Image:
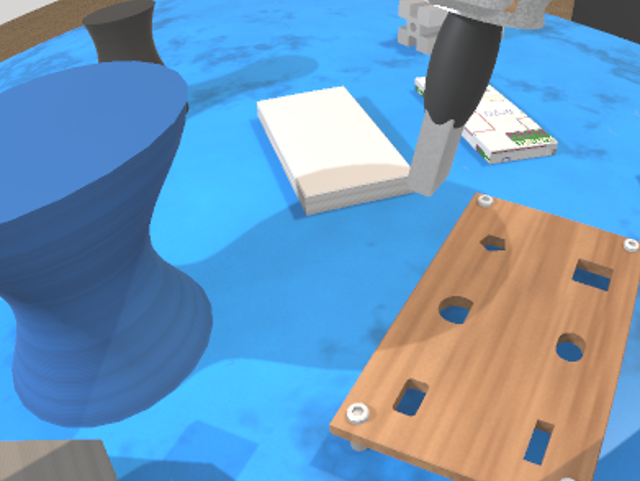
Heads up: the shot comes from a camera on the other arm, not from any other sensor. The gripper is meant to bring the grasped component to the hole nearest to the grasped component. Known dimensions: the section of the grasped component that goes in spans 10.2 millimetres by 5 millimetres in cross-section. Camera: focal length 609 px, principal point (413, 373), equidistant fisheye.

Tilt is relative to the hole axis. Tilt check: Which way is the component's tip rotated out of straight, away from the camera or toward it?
The tip is rotated 2° toward the camera.

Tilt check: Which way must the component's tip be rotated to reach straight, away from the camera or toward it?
The tip must be rotated 2° away from the camera.

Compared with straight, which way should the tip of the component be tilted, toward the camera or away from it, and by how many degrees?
Away from the camera, 2°

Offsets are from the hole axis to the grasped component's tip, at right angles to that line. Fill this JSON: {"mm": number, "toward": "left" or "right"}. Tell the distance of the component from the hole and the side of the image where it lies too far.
{"mm": 0.7, "toward": "right"}

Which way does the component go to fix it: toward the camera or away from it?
Away from the camera, 2.8 mm.

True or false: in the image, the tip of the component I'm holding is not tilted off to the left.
False

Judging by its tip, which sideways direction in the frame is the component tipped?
Left
